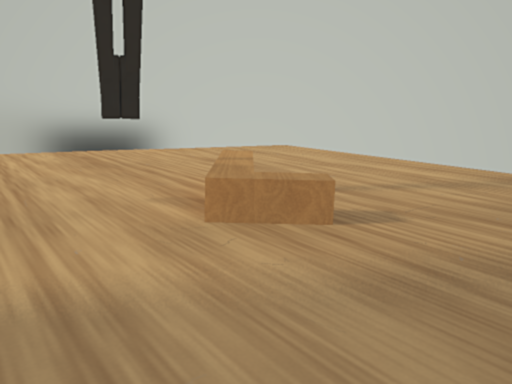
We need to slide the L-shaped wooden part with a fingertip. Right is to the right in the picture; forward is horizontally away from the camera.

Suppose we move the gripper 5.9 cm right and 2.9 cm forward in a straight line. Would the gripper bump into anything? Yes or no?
No
